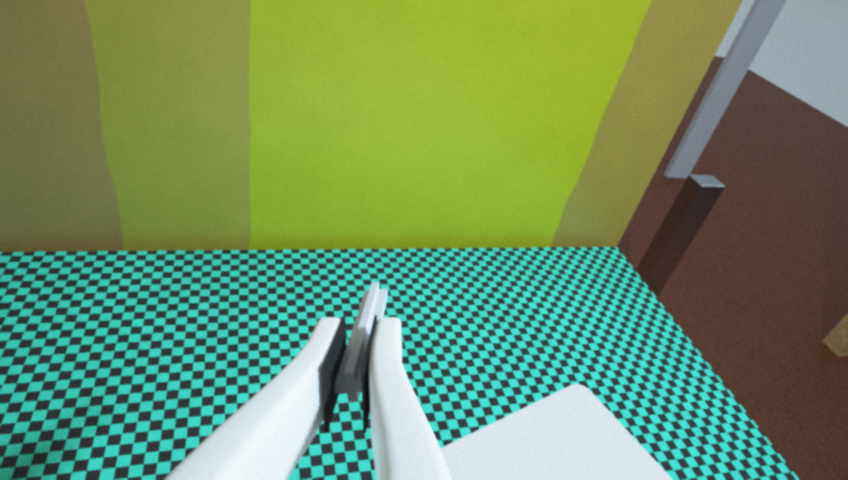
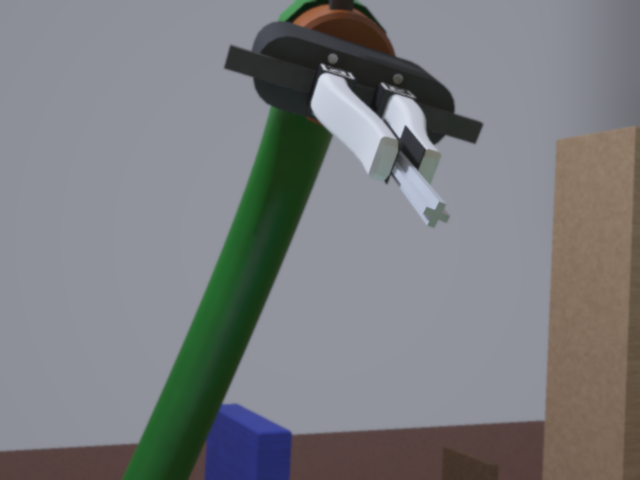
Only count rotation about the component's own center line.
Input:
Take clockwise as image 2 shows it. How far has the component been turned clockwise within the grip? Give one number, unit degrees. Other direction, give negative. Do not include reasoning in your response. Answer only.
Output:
6
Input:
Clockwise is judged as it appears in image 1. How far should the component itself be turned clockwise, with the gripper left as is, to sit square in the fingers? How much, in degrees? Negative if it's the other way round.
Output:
6
